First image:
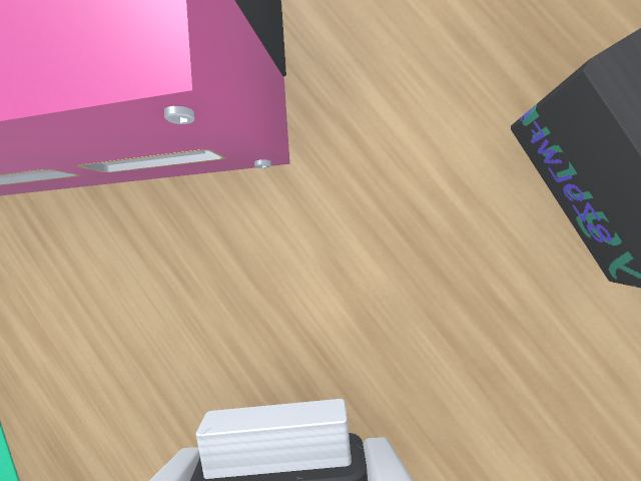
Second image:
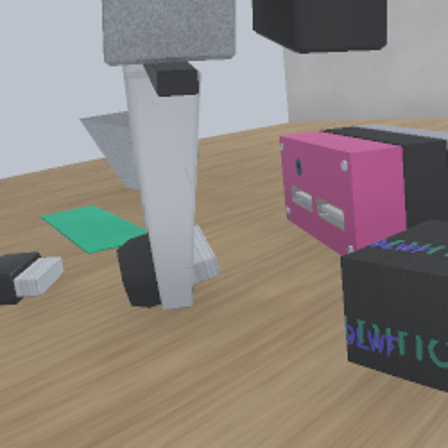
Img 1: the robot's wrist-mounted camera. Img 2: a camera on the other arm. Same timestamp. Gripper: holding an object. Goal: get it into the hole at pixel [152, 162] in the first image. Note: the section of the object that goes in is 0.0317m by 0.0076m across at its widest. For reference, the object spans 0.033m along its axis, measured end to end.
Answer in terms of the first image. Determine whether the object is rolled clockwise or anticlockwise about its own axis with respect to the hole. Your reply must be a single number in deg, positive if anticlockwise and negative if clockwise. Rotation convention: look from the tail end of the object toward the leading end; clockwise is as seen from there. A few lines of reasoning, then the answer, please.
Across its leading end, its midline runs from (200, 422) to (346, 408)
Matched to the hole, that would run from (205, 413) to (346, 417)
So it's rolled about 10° clockwise
=> -10
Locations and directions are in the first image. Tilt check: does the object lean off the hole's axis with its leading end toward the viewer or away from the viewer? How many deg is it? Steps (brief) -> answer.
If it were straight, the object would be seen about 117° from end-on
It's seen about 126° from end-on
Its tail end leans 126 - 117 = 9° away from the viewer, so its leading end points toward the viewer
=> Toward, 9°
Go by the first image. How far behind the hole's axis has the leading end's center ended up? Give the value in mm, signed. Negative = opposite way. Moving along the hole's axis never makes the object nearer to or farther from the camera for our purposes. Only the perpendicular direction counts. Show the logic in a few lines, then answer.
The first image: leading end at (273, 415), hole at (152, 162)
The second image: leading end at (208, 248), hole at (329, 213)
Let g be the gap along the axis, d the offset away from the first image's camera, and s the offset to the right in the first image
s ≈ 21.8 mm
In the first image it looks 52.6 mm out along the axis: 0.97 g + 0.23 d - 0.03 s = 52.6
In the second image it looks 5.8 mm across the axis (down is positive): 0.73 d + 0.68 s = 5.8
Solving: g = 57.8 mm, d = -12.4 mm
=> -12.4
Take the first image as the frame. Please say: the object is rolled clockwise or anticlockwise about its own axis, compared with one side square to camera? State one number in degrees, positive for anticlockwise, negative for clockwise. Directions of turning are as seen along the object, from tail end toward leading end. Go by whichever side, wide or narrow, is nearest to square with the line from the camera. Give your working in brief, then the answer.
Across its leading end, its midline runs from (200, 422) to (346, 408)
Square to the camera, that would run from (196, 434) to (343, 398)
So it's rolled about 13° anticlockwise
=> 13
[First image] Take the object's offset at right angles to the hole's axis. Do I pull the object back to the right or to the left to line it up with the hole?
left
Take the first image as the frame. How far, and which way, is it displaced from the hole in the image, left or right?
21.8 mm right
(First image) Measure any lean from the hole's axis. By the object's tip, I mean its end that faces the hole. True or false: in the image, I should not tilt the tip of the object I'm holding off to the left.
True
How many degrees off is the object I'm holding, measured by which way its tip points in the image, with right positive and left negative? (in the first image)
-5°
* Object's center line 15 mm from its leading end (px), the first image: (281, 475)
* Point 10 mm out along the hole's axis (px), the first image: (155, 205)
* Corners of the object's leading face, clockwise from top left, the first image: (206, 410), (344, 397), (347, 421), (194, 435)
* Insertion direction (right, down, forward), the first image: [-0.07, -1.00, -0.01]
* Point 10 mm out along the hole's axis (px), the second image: (308, 216)
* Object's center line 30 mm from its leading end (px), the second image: (132, 273)
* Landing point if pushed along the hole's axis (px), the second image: (352, 224)
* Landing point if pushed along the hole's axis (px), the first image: (255, 149)
